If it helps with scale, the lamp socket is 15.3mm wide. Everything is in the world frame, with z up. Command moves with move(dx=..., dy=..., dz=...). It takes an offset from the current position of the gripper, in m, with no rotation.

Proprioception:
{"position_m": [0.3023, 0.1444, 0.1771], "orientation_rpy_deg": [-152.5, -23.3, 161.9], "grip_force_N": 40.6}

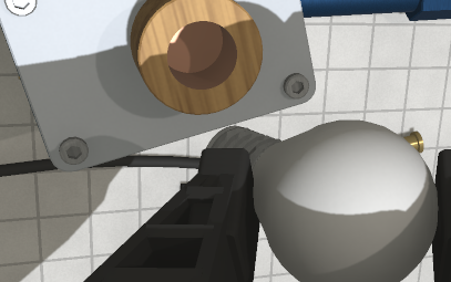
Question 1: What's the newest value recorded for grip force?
40.6 N
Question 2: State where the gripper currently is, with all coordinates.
[0.3023, 0.1444, 0.1771]
